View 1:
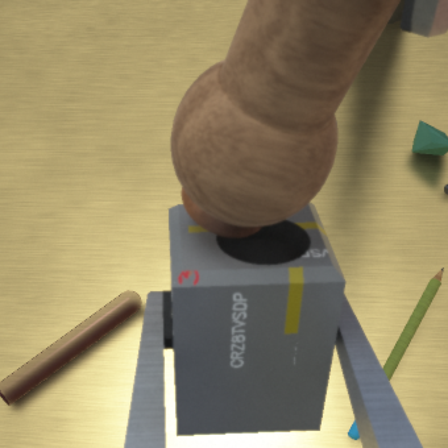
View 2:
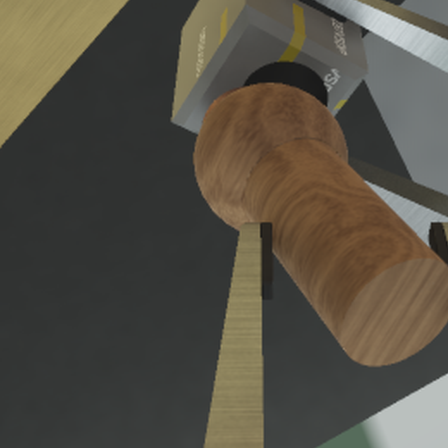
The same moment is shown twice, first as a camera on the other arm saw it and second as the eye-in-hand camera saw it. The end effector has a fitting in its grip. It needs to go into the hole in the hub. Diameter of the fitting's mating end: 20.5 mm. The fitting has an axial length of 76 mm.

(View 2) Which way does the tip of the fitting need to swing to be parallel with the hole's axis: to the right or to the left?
Right

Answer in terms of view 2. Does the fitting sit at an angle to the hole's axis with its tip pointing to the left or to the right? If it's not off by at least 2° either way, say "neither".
Left
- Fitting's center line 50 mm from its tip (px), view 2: (334, 235)
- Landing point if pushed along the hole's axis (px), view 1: (222, 224)
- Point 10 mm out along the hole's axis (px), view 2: (285, 123)
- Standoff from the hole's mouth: 5 mm

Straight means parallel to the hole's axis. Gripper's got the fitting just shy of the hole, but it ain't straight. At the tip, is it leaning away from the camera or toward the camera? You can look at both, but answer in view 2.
Away
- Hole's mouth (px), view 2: (284, 99)
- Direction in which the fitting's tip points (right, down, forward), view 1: [-0.30, 0.57, 0.77]
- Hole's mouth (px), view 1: (263, 239)
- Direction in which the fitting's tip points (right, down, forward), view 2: [-0.42, -0.54, 0.73]
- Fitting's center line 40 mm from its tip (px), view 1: (296, 52)
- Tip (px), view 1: (222, 206)
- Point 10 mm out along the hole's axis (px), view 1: (266, 199)

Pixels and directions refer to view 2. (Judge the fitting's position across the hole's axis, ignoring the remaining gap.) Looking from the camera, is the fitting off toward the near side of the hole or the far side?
Far side

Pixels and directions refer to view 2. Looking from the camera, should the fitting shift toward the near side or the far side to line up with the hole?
Near side
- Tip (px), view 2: (240, 124)
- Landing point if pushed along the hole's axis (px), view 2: (240, 113)
